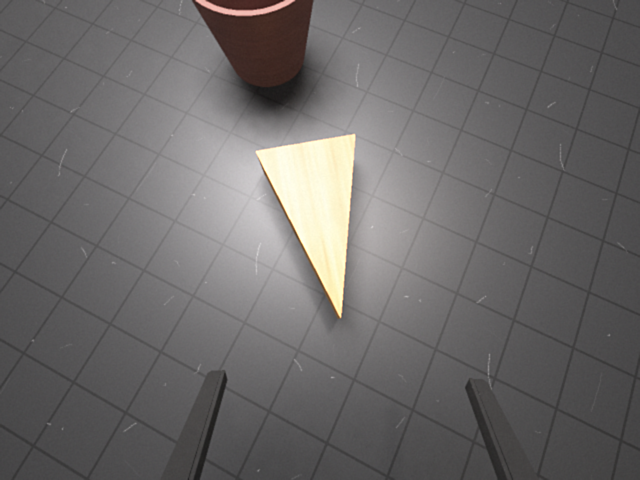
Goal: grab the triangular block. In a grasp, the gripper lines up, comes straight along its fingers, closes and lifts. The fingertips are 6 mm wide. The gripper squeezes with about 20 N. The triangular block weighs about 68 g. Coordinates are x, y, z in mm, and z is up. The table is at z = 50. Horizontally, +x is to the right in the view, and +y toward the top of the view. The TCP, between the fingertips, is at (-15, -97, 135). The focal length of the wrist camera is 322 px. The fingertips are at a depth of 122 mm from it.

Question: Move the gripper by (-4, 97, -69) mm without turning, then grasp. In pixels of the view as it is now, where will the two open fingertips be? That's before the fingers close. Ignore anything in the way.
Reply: (260, 201) and (398, 205)

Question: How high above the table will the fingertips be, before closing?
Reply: 16 mm

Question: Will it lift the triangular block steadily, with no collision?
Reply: Yes
